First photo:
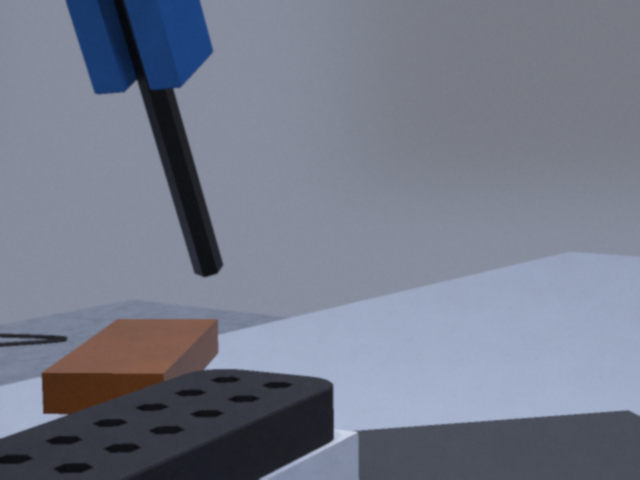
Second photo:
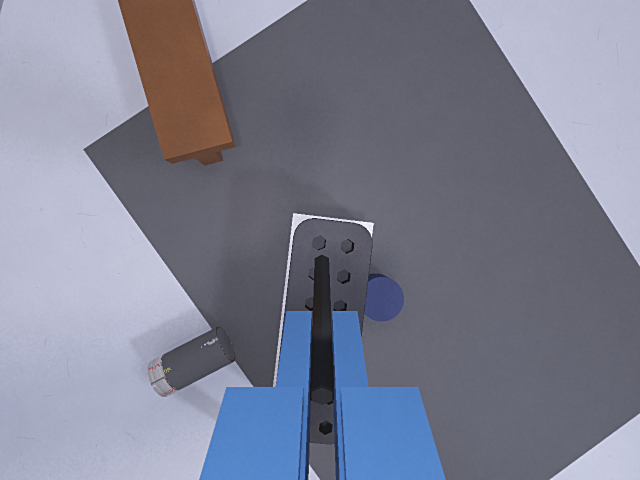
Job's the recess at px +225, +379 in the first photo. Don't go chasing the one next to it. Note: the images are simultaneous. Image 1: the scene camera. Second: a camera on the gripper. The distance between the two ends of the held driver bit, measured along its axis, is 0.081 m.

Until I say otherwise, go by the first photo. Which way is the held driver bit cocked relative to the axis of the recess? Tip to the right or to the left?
Right

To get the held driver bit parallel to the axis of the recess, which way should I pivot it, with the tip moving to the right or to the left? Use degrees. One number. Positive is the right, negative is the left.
-13.0

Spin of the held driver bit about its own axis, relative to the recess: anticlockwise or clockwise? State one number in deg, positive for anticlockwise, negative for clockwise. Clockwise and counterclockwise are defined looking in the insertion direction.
7.6

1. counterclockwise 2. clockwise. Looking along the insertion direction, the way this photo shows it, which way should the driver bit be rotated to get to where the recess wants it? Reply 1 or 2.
2

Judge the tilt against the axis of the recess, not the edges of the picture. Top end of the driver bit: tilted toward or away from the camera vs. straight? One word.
toward

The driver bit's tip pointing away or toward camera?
away

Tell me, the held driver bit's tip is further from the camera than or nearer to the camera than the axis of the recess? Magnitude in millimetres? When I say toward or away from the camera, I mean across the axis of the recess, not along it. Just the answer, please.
7 mm nearer

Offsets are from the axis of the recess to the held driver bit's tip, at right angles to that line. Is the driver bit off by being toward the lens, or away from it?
Toward the lens, 7 mm.
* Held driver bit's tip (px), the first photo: [209, 270]
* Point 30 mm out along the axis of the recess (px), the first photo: [223, 270]
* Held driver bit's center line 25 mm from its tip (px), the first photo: [185, 187]
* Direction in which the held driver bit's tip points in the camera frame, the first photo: [0.21, 0.86, 0.46]
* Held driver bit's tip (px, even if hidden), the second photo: [321, 261]
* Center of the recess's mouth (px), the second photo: [319, 243]
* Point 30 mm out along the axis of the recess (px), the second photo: [322, 244]
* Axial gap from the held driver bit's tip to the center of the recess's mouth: 31 mm
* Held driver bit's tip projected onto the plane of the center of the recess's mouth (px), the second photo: [318, 256]
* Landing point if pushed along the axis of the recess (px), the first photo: [212, 385]
